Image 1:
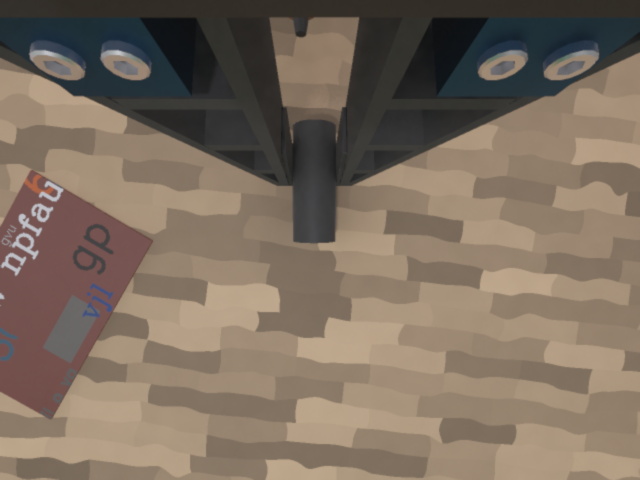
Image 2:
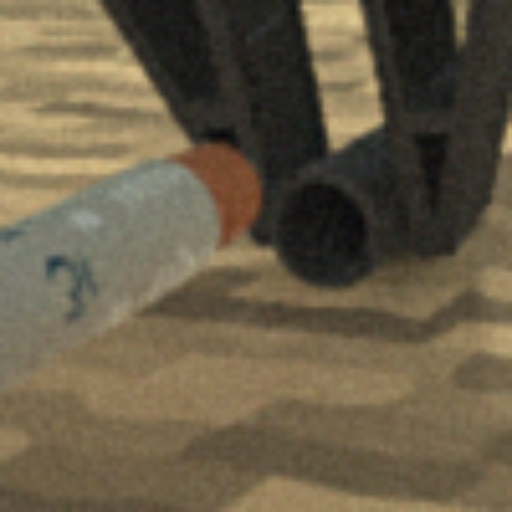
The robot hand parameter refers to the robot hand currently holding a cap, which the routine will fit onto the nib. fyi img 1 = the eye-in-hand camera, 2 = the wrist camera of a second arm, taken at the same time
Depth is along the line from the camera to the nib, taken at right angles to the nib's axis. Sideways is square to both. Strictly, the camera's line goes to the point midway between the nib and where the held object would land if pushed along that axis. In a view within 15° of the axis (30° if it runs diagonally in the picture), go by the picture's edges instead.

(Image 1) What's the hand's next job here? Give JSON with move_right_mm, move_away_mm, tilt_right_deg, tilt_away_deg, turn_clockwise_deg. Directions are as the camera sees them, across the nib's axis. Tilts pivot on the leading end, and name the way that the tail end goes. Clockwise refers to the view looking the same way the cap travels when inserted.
{"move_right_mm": -4.4, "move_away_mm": -13.8, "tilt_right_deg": 0, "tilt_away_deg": 0, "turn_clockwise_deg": 0}

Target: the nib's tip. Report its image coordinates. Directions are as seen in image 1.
(300, 34)

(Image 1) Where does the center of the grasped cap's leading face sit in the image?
(314, 125)

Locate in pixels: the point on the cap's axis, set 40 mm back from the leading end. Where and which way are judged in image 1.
(314, 237)

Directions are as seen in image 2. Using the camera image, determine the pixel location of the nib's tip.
(248, 173)

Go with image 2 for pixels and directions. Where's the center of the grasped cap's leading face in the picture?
(322, 230)

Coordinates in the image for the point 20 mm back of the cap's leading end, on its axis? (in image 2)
(389, 186)

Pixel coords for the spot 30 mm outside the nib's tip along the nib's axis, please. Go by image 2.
(364, 109)

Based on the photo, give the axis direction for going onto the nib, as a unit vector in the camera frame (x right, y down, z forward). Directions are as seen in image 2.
[-0.36, 0.23, -0.90]

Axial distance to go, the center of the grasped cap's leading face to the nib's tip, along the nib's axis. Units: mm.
23.7 mm

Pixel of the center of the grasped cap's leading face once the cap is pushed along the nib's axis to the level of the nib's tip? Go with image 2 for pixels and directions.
(228, 292)

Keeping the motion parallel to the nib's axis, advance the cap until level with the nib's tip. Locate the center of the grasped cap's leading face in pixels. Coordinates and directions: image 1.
(314, 57)
